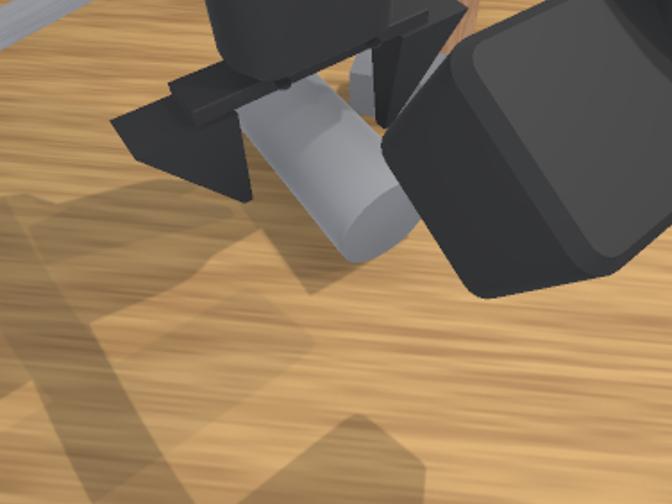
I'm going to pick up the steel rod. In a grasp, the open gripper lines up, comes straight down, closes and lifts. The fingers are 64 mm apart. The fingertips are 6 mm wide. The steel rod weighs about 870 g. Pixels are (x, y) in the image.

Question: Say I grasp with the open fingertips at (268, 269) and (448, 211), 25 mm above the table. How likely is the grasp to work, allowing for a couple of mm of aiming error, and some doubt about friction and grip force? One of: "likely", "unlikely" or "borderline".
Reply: unlikely
